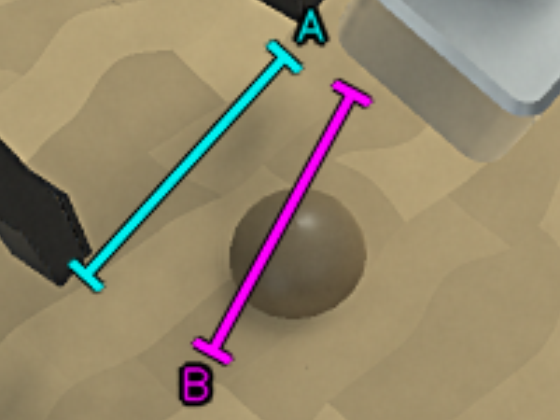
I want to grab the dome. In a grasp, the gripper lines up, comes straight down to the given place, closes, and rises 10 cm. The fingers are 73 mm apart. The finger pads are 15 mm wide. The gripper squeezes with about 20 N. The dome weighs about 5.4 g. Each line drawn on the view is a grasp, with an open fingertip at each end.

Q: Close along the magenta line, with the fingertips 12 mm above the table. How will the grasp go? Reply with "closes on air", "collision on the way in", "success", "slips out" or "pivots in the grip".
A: slips out
